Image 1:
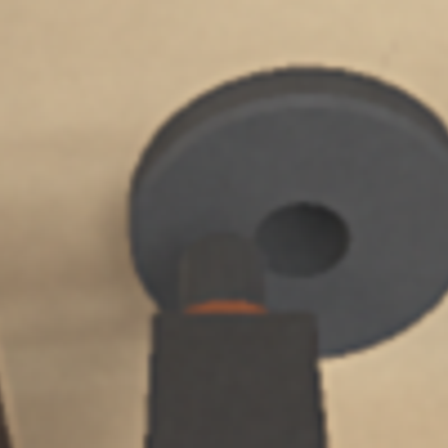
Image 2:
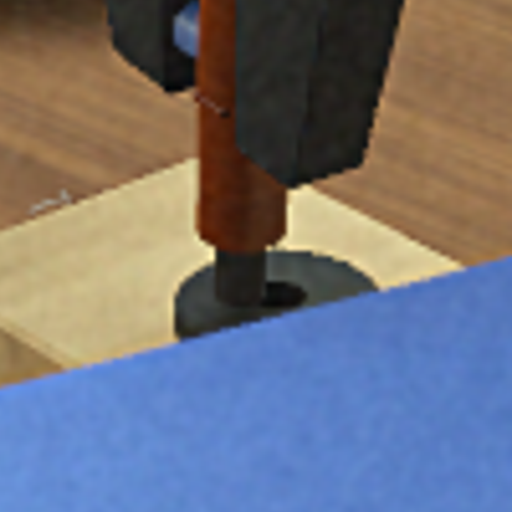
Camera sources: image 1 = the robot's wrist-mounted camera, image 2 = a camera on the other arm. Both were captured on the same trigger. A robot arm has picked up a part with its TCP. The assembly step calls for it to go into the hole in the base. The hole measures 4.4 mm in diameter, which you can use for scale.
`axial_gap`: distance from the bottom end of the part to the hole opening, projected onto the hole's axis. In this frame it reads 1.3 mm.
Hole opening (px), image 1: (301, 240)
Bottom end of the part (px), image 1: (224, 262)
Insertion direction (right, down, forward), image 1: [-0.02, -0.73, 0.68]
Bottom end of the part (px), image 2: (239, 294)
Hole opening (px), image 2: (278, 295)
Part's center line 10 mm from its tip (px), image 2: (242, 175)
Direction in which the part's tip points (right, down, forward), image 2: [-0.03, 0.72, 0.69]
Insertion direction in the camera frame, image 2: [0.01, 0.78, 0.62]
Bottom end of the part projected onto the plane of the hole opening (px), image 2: (239, 309)
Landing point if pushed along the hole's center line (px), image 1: (223, 243)

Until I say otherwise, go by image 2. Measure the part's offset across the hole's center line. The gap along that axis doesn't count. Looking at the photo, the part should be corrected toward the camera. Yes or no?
No

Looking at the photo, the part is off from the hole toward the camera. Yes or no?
Yes

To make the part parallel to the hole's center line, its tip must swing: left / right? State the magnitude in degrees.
2° right

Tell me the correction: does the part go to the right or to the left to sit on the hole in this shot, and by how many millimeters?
To the right, 3 millimeters

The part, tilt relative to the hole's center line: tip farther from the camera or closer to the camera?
Farther

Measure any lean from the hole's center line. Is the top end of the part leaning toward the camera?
Yes
